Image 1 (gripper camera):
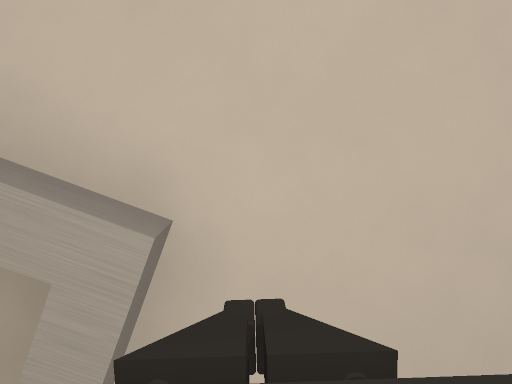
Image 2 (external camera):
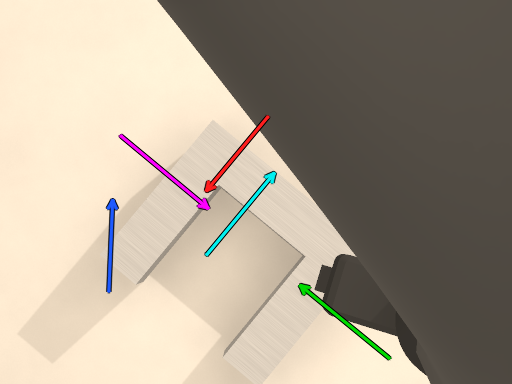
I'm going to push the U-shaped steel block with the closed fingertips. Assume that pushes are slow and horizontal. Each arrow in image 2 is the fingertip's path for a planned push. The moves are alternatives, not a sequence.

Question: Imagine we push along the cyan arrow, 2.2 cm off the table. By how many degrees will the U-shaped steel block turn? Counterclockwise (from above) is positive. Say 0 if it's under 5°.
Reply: -8

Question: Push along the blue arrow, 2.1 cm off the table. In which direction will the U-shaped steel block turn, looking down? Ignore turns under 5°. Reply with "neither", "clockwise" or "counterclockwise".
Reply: clockwise
